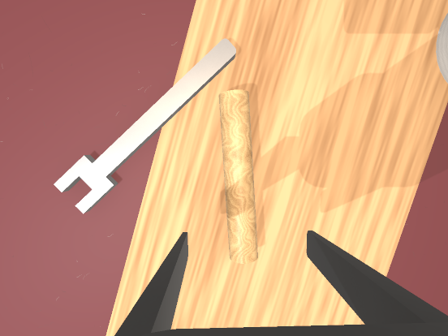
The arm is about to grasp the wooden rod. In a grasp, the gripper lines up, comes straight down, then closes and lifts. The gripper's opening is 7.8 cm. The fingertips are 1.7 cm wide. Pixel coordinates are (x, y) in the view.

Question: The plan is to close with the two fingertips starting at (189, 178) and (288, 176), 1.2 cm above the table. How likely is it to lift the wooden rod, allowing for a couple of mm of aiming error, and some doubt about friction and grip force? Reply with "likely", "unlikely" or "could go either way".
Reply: likely
